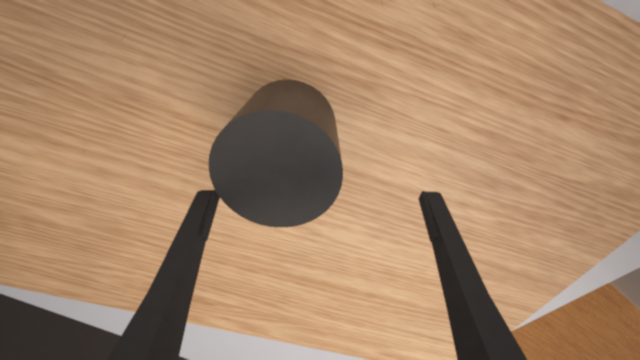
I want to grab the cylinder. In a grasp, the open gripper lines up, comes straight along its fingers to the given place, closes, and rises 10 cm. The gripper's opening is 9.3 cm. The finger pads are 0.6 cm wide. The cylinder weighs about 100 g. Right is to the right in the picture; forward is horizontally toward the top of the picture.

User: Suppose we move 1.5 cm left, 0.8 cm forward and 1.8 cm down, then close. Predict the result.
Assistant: It's held firmly, and lifts cleanly.

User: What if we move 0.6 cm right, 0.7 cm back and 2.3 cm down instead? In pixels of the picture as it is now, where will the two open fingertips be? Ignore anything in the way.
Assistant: (245, 180) and (415, 181)

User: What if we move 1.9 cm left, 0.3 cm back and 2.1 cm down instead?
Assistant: (197, 175) and (371, 176)

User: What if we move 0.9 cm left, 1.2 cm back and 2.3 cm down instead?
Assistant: (218, 187) and (385, 188)

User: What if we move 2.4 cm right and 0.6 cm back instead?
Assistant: (272, 203) and (469, 204)

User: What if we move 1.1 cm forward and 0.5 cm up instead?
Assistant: (209, 177) and (428, 178)

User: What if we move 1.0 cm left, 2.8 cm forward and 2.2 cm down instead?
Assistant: (201, 118) and (396, 119)

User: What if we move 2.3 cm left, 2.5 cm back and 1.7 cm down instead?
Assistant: (195, 213) and (361, 214)
